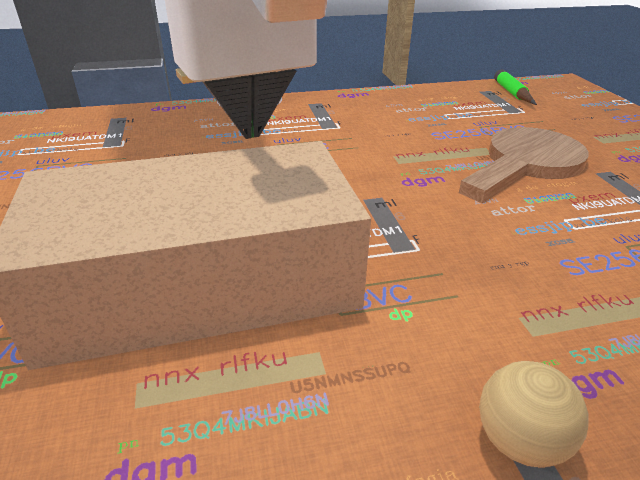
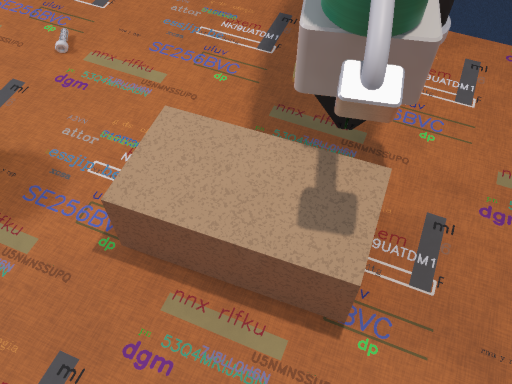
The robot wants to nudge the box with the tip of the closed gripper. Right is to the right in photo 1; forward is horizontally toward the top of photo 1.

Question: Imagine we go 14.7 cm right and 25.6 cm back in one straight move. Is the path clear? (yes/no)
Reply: no
